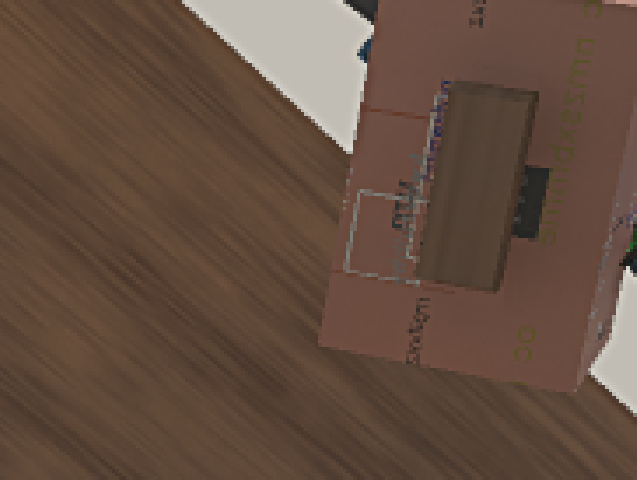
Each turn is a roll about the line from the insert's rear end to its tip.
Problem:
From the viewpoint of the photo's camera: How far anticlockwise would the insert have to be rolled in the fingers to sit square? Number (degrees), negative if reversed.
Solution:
-29
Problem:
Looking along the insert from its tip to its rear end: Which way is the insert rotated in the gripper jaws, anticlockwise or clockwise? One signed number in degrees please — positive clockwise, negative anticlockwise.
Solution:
-29
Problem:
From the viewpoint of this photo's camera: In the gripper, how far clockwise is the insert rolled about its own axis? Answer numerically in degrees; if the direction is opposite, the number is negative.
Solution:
-29
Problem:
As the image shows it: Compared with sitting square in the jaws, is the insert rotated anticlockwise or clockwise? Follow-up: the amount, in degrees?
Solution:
anticlockwise, 29 degrees
